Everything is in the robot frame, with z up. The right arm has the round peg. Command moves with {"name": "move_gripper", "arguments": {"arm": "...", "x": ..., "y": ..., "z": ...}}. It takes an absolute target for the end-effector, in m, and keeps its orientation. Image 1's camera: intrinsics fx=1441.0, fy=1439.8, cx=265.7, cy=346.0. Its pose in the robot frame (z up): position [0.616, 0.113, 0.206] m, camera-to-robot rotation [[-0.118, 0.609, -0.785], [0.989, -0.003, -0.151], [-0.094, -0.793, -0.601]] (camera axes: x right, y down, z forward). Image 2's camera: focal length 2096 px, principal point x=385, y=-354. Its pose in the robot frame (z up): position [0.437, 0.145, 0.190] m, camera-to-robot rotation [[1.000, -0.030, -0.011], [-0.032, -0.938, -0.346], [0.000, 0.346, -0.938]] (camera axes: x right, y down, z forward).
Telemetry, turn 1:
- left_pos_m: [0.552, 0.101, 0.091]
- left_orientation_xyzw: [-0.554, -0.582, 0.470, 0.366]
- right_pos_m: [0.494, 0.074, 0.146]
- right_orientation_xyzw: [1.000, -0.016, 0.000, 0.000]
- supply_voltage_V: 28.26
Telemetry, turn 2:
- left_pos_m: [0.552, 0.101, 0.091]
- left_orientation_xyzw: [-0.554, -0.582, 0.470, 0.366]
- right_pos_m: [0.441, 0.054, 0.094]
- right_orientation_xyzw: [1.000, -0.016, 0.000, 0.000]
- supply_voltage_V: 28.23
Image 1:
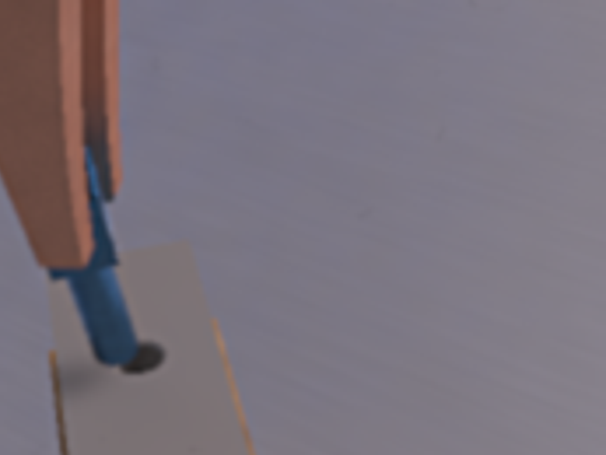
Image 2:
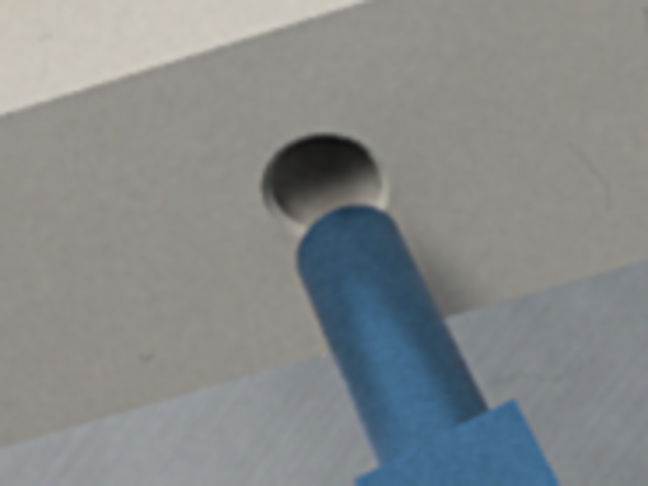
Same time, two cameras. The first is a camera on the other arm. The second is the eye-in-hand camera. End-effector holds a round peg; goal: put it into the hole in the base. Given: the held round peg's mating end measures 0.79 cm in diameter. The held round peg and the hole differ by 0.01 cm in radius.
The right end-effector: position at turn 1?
[0.494, 0.074, 0.146]
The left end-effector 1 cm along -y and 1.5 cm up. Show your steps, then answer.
Now at [0.552, 0.101, 0.091]
Move by [0.000, -0.010, 0.015]
x: 0.552 + 0.000 = 0.552
y: 0.101 - 0.010 = 0.091
z: 0.091 + 0.015 = 0.106
So: {"name": "move_gripper", "arguments": {"arm": "left", "x": 0.552, "y": 0.091, "z": 0.106}}
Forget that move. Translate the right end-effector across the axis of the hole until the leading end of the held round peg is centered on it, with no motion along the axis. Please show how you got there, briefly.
Now at [0.441, 0.054, 0.094]
Move by [-0.002, 0.003, 0.000]
x: 0.441 - 0.002 = 0.439
y: 0.054 + 0.003 = 0.057
z: 0.094 + 0.000 = 0.094
So: {"name": "move_gripper", "arguments": {"arm": "right", "x": 0.439, "y": 0.057, "z": 0.094}}
